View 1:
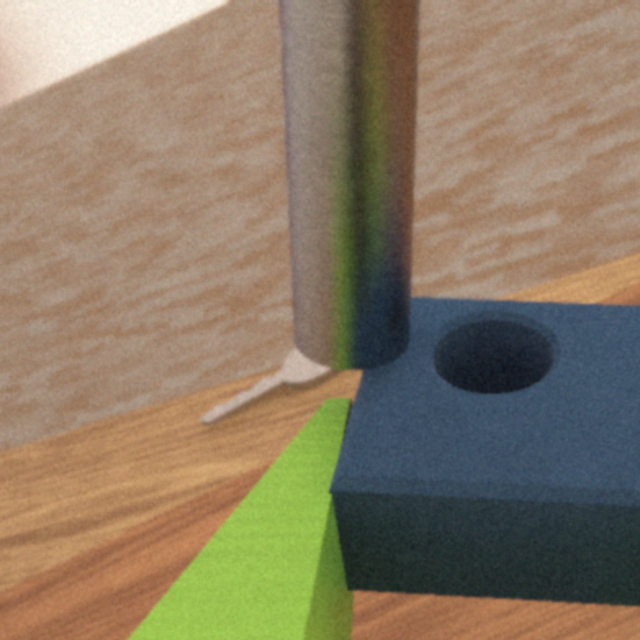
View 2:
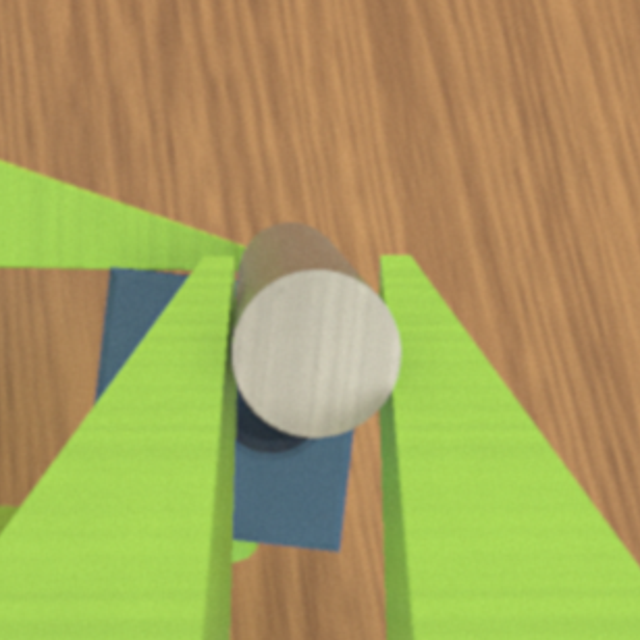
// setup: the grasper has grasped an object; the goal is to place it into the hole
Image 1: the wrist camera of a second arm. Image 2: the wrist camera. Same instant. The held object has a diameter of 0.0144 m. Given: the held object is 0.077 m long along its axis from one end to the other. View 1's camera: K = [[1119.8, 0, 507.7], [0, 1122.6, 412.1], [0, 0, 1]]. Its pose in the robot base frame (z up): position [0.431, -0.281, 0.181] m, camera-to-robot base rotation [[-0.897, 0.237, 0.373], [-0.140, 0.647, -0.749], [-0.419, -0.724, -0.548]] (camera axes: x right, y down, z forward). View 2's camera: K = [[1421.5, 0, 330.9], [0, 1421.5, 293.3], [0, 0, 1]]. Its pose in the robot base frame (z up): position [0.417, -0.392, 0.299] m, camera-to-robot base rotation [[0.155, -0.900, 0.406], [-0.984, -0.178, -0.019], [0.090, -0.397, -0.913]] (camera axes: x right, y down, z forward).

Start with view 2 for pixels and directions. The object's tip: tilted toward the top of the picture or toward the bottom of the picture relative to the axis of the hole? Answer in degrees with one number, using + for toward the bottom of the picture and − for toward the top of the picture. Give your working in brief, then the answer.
Tip at [290, 274]
50 mm back along its center line: [304, 317]
If it were straight, that would be at [284, 273]
The difference has a component of 43.2 px toward the bottom of the picture
At about 9.62 px/mm, that's 43.2 / 9.62 = 4.5 mm
Its back end leans asin(4.5 / 50) = 5° that way, so its tip points toward the top of the picture
Answer: -5

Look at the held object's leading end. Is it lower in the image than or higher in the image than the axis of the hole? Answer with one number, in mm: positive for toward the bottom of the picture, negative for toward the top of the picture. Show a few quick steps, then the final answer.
Tip at [290, 274], hole at [271, 400]
Gap along the axis ≈ 0.8 mm
Pushed straight in, it lands at [290, 274]
Its miss has a component of 126.1 px toward the top of the picture
Scale that way ≈ 7.16 px/mm
Offset = 126.1 / 7.16 = 17.6 mm
Answer: -17.6

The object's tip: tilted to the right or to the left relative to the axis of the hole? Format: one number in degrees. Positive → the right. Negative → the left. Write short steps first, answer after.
Tip at [290, 274]
50 mm back along its center line: [304, 317]
If it were straight, that would be at [284, 273]
The difference has a component of 19.8 px to the right
At about 9.63 px/mm, that's 19.8 / 9.63 = 2.1 mm
Its back end leans asin(2.1 / 50) = 2° that way, so its tip points to the left
Answer: -2

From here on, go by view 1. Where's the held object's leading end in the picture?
[352, 336]

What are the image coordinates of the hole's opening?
[493, 350]

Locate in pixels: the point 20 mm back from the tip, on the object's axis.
[351, 191]

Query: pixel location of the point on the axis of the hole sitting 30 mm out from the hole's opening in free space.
[488, 127]

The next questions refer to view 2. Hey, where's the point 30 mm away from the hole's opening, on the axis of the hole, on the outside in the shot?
[264, 422]

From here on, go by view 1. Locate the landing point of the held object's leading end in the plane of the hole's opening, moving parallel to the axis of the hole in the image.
[352, 341]

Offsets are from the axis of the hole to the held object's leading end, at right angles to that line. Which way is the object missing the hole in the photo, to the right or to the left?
It's missing it to the left.

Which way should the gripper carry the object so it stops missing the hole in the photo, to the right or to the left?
It should carry it to the right.

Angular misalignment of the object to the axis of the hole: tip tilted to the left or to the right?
Left

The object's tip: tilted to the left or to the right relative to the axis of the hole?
Left
